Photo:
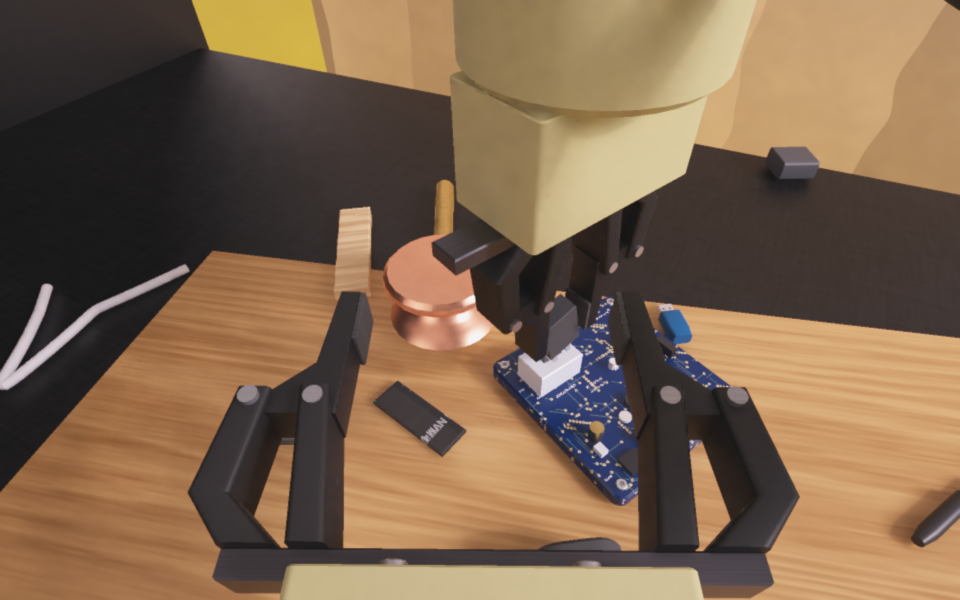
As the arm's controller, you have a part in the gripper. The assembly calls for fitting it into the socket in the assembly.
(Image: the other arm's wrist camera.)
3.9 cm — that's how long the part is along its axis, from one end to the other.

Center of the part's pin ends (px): (560, 354)
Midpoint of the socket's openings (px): (550, 355)
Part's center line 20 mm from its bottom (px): (557, 334)
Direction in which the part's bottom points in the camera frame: [0.20, 0.51, 0.84]
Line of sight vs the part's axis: 25 degrees
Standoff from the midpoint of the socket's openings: 3.2 mm
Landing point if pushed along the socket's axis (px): (559, 358)
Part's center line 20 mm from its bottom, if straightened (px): (564, 324)
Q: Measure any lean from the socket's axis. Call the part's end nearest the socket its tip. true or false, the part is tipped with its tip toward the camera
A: false
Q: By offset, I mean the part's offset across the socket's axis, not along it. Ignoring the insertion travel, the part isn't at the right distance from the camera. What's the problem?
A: It's too close to the camera.
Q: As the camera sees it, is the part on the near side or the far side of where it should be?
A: the near side
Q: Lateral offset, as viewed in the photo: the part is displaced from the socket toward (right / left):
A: Right
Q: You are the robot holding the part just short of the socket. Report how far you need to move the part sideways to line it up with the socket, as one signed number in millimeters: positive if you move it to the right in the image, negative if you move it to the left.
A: -4.5 mm
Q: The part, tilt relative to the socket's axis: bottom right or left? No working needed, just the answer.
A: Right
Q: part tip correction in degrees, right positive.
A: -8
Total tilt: 18 degrees
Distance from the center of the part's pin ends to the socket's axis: 4.6 mm
